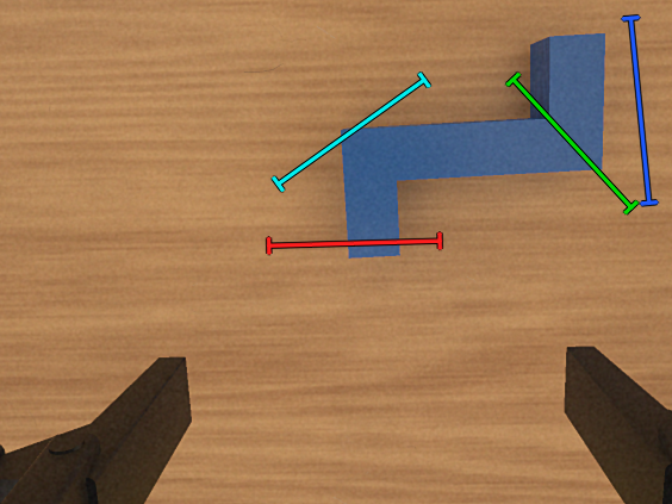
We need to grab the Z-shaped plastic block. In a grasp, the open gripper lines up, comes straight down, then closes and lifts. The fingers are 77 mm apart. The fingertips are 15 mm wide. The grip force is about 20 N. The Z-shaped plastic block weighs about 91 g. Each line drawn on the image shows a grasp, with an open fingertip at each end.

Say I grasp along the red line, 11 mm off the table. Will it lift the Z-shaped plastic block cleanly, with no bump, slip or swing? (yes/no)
yes
